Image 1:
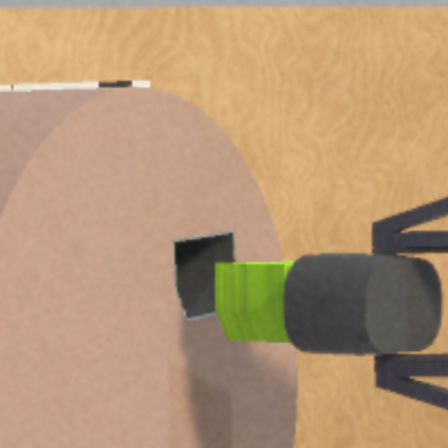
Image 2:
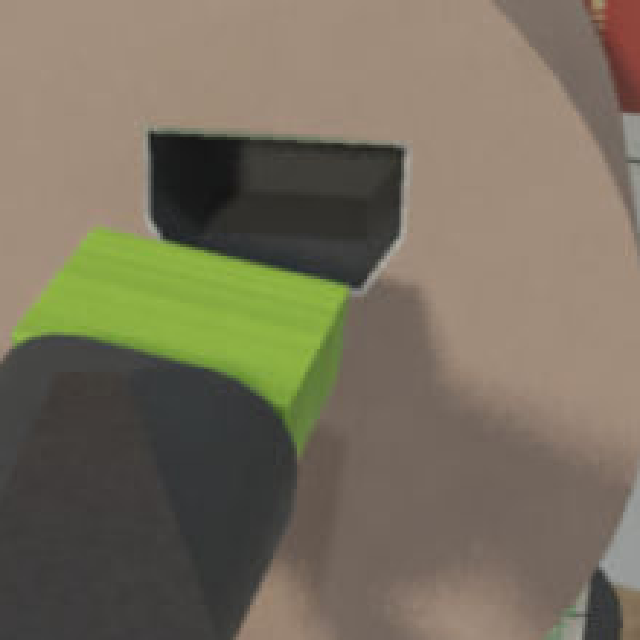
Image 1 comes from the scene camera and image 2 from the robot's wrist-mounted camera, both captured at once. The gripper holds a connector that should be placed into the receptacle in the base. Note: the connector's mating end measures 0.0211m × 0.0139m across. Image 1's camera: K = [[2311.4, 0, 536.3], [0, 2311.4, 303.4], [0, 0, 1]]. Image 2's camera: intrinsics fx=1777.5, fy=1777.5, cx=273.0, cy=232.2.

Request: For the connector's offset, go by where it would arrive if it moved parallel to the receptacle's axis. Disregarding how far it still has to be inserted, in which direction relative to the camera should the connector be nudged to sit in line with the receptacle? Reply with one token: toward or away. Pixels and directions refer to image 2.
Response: toward

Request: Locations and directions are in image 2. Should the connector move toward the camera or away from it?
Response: toward

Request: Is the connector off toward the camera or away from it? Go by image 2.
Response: away

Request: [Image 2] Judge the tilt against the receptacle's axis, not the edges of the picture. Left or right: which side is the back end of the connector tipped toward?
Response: Left

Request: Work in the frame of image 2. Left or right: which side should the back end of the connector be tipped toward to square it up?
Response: Right

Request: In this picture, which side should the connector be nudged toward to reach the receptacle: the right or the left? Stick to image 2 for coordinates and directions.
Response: It should be nudged toward the right.

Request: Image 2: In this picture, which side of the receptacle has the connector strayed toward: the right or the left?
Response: It has strayed toward the left.

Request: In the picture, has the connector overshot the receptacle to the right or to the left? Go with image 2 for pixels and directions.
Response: It has overshot to the left.

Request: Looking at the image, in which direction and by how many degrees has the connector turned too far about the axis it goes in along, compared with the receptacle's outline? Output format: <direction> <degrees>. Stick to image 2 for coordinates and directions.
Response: clockwise 4

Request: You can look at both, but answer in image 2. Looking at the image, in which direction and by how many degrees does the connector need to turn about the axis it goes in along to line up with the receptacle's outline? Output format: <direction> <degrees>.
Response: counterclockwise 4

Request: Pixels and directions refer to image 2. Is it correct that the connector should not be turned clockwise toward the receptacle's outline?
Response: Yes
